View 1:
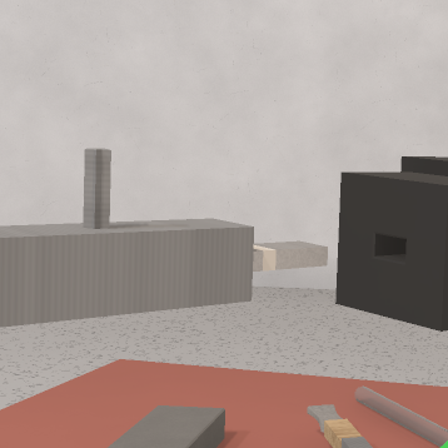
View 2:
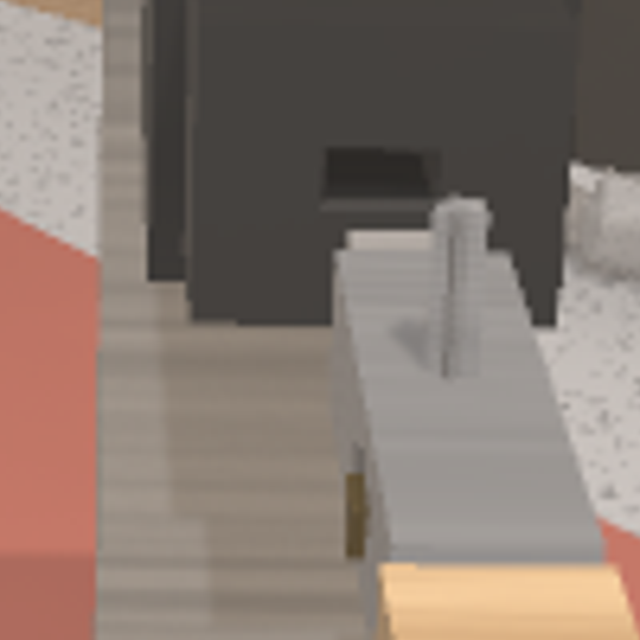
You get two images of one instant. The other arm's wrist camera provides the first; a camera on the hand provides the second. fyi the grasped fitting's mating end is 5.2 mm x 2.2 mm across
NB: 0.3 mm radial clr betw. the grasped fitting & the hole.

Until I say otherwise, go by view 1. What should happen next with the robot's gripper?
It's lined up and straight, so push it straight in.
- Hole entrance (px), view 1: (388, 248)
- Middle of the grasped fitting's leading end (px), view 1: (314, 253)
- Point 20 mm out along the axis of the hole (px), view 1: (241, 258)
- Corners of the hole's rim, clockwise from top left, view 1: (374, 233), (405, 239), (404, 262), (373, 256)
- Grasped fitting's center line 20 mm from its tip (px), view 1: (143, 264)
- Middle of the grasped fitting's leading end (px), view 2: (398, 249)
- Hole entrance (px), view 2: (380, 178)
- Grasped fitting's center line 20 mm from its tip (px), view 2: (437, 410)
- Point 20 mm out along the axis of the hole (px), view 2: (415, 319)
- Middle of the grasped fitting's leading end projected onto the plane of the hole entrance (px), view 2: (380, 178)
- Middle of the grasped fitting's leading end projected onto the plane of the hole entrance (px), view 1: (388, 248)
